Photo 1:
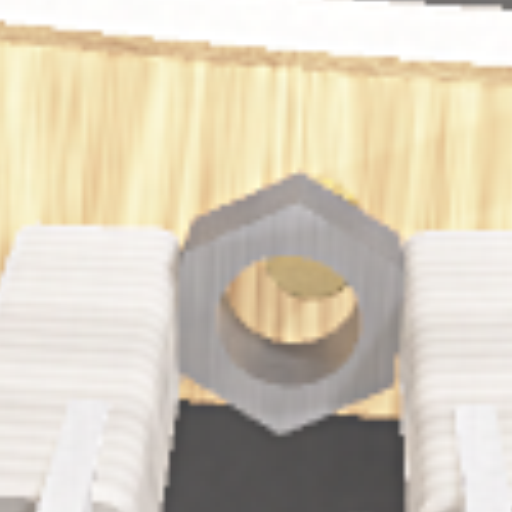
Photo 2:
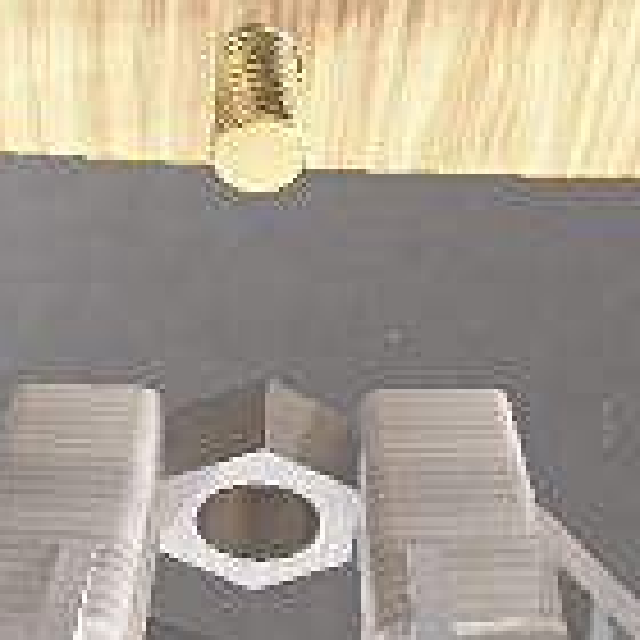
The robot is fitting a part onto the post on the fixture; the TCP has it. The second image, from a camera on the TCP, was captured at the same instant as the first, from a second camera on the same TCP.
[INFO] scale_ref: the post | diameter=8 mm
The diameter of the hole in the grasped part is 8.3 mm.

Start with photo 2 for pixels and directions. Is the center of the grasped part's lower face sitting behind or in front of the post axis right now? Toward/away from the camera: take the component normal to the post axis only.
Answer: behind
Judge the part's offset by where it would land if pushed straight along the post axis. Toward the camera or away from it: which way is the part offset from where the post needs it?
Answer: Away
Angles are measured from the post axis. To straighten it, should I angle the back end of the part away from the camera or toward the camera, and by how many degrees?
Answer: Away from the camera, 6 degrees
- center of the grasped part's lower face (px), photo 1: (292, 281)
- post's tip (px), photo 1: (311, 254)
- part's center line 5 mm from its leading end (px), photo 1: (289, 311)
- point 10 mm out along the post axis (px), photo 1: (306, 285)
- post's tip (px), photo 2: (258, 158)
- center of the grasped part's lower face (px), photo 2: (260, 450)
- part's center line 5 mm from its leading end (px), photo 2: (258, 503)
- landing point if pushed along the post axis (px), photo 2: (260, 198)
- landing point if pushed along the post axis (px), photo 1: (310, 200)
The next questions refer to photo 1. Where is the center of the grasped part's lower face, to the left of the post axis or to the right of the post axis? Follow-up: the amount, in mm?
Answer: left, 0.1 mm
